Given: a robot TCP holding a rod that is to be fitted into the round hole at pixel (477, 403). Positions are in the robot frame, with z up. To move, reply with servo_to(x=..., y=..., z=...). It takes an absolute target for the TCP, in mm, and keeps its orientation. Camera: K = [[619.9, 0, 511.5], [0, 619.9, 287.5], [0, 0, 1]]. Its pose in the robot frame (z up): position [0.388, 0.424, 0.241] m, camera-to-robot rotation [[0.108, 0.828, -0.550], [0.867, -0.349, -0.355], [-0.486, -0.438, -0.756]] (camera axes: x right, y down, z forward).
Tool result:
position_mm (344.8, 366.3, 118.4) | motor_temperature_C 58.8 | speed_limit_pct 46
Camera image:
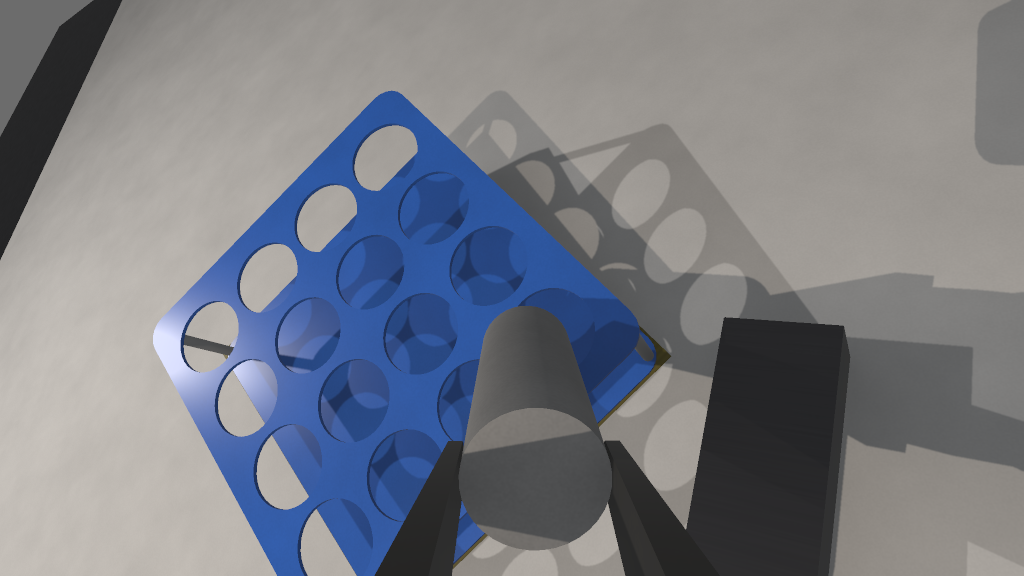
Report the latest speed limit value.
46%
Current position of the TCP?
(344.8, 366.3, 118.4)
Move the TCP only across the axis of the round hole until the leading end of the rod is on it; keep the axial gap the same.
servo_to(x=357.2, y=341.1, z=118.8)
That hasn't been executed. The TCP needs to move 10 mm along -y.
servo_to(x=344.8, y=356.3, z=118.4)
